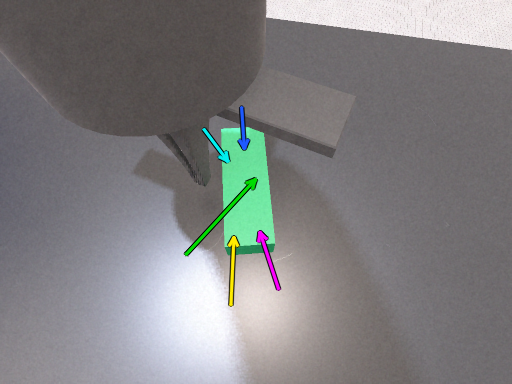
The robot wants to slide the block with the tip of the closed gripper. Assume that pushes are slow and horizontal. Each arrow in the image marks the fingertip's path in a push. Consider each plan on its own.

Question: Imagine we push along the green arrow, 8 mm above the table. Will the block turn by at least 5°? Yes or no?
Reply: Yes

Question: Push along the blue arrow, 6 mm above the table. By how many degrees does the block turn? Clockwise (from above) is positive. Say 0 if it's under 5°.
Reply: 0
